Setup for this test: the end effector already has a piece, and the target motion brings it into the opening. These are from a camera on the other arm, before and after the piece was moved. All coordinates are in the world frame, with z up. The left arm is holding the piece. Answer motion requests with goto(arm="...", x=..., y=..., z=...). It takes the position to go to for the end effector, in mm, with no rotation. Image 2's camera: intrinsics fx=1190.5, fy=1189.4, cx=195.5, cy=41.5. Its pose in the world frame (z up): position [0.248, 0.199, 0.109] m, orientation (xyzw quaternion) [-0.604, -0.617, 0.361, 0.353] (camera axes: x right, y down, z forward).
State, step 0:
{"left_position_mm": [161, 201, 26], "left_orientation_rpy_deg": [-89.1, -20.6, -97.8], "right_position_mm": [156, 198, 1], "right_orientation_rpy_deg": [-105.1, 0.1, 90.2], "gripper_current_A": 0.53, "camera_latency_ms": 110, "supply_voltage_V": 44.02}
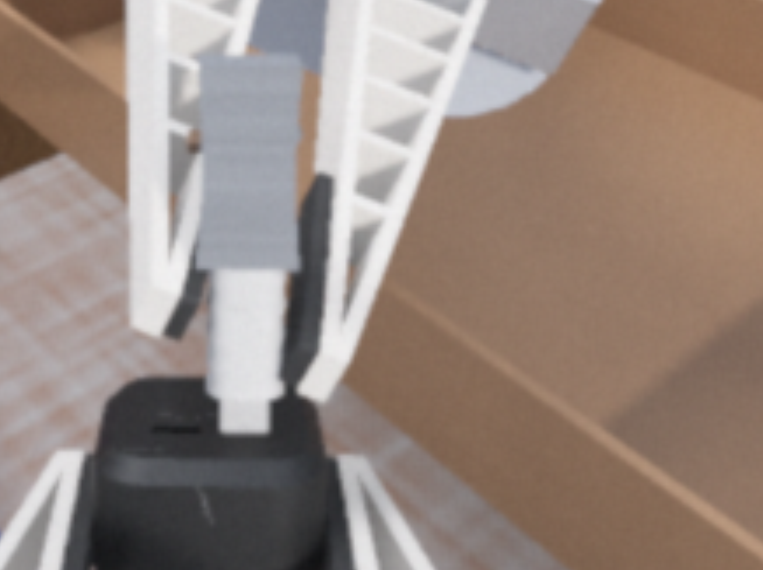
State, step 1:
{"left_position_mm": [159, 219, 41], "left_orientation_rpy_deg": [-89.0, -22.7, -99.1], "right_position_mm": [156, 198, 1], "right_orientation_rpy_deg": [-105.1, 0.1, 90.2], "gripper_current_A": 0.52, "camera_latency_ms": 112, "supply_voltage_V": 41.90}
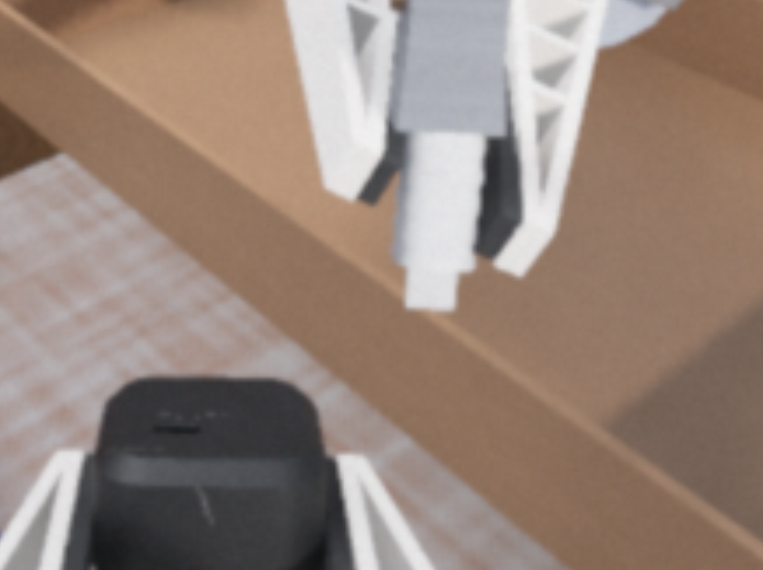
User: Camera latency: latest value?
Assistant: 112 ms
